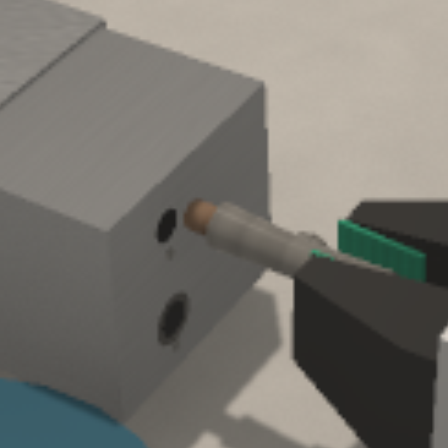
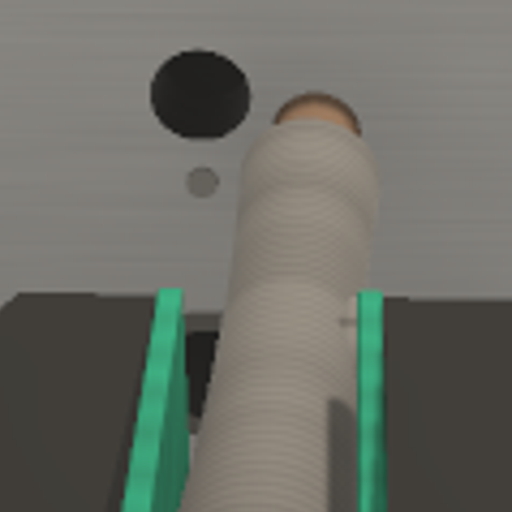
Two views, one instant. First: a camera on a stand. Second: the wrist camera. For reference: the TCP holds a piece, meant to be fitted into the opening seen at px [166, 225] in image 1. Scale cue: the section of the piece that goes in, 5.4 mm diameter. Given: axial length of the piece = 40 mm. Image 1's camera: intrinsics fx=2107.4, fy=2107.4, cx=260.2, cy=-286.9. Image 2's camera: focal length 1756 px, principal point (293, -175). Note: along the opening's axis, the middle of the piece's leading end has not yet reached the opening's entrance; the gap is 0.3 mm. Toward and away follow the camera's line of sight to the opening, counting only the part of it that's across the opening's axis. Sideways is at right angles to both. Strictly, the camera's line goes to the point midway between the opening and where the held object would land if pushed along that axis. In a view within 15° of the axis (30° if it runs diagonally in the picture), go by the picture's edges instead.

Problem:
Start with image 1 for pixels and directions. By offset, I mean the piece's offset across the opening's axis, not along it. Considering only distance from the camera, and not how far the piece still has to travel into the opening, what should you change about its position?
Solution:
Move it closer to the camera
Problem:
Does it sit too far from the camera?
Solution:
Yes.
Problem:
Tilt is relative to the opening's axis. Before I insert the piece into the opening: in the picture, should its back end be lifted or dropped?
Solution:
Lifted
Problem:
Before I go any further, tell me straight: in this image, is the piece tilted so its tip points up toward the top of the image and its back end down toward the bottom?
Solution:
Yes
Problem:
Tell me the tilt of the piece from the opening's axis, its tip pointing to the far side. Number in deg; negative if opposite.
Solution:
2
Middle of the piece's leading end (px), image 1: (192, 213)
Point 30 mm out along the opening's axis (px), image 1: (317, 284)
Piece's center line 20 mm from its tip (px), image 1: (287, 253)
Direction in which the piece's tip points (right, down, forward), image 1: [-0.82, -0.21, 0.53]
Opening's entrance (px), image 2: (200, 95)
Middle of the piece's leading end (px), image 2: (316, 130)
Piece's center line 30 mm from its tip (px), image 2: (275, 457)
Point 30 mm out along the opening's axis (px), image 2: (144, 412)
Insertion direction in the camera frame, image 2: [0.03, -0.33, 0.94]
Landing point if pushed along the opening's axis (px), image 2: (316, 128)
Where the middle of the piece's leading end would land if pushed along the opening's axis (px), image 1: (190, 213)
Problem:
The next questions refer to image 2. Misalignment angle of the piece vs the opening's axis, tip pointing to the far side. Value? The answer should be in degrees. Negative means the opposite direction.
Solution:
0
